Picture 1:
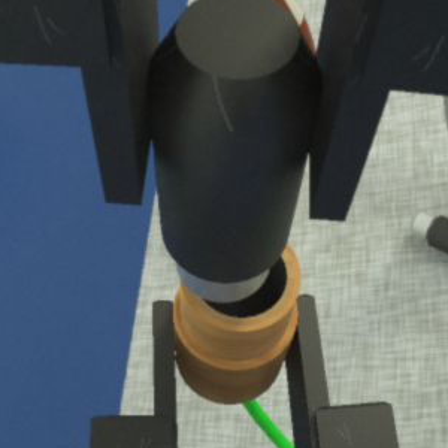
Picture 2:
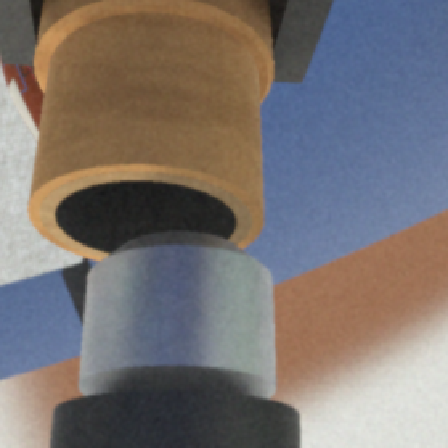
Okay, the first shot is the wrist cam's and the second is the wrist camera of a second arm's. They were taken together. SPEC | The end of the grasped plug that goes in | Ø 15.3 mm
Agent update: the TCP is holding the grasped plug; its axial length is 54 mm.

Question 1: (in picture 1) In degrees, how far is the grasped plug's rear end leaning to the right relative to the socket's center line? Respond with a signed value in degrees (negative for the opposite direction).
0
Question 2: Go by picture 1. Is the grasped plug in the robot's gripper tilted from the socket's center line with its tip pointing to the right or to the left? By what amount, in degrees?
0 degrees
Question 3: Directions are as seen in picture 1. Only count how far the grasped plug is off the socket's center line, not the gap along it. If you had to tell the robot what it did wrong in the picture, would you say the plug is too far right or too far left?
I'd say it's too far left.
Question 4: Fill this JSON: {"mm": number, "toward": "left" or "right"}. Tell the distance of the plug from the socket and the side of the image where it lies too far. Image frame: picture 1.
{"mm": 3.2, "toward": "left"}
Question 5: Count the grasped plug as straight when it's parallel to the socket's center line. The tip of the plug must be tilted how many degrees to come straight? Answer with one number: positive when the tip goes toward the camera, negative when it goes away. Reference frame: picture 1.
+2°
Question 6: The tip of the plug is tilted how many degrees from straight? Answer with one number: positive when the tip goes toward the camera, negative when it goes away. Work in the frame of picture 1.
-2°
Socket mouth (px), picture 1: (240, 274)
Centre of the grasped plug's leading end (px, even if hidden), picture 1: (222, 264)
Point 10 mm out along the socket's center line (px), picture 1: (244, 246)
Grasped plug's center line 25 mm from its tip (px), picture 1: (228, 185)
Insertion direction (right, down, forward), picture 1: [0.01, 0.55, 0.83]
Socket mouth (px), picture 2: (145, 223)
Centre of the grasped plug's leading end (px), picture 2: (180, 259)
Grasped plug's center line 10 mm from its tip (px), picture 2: (177, 372)
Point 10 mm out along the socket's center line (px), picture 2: (138, 334)
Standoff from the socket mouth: 2.9 mm
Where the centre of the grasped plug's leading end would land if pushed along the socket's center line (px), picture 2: (181, 228)
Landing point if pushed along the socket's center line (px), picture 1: (221, 271)
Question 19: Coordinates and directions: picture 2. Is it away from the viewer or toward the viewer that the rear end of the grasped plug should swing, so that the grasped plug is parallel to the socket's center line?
Away
